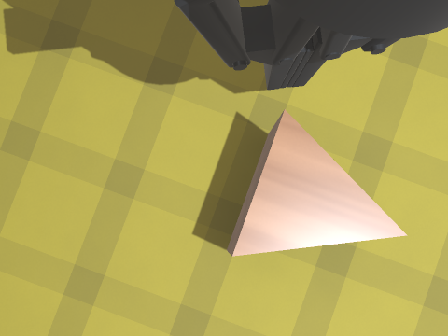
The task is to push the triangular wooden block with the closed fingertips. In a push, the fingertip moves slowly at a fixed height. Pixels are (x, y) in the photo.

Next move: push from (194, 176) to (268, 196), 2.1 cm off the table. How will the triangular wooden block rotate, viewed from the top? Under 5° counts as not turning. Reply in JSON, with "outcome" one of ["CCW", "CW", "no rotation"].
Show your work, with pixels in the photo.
In the photo, it goes mostly right.
The center of mass is at (296, 203).
The push's line passes through the center of mass.
Pushing right, through the center of mass, slides it with almost no turn.
Answer: {"outcome": "no rotation"}
